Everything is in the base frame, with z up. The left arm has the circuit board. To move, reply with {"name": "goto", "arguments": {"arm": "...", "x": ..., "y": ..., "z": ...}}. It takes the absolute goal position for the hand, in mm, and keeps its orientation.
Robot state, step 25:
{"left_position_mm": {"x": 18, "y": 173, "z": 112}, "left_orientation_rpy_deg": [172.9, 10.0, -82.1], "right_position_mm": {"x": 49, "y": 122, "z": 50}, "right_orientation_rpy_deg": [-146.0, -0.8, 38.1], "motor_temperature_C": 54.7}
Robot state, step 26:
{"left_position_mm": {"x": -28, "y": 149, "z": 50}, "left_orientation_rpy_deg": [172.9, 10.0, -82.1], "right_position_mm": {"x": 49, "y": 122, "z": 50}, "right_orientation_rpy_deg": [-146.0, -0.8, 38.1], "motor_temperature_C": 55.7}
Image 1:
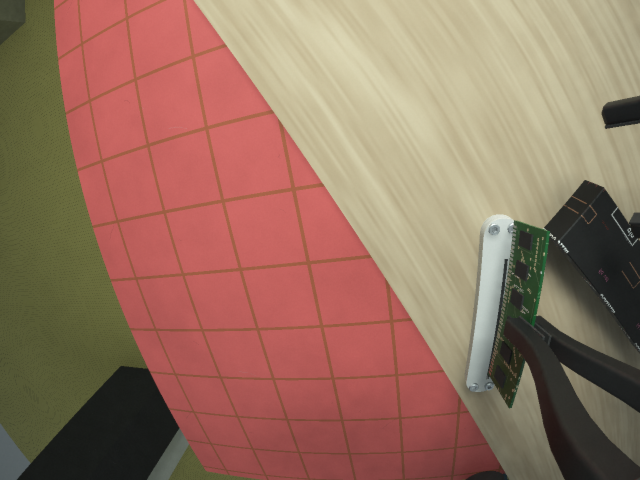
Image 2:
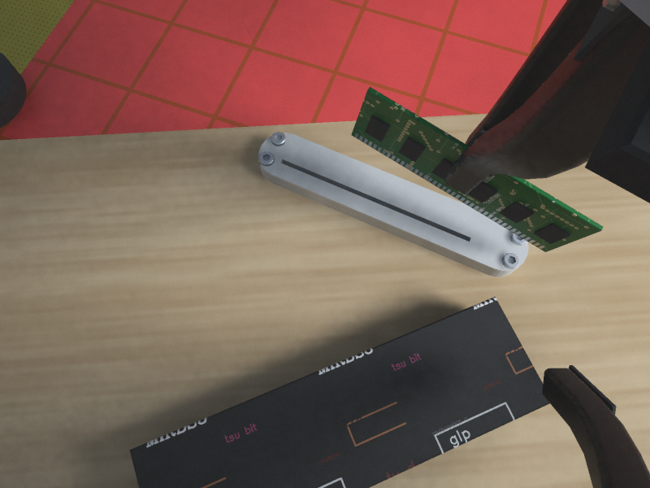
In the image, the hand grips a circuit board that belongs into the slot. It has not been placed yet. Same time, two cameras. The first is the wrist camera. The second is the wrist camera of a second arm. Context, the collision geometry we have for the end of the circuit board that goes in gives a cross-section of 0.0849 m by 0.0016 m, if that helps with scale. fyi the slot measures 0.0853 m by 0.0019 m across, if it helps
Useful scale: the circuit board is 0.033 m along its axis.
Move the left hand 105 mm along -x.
{"name": "goto", "arguments": {"arm": "left", "x": -133, "y": 149, "z": 50}}

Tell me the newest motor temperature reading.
55.7 C
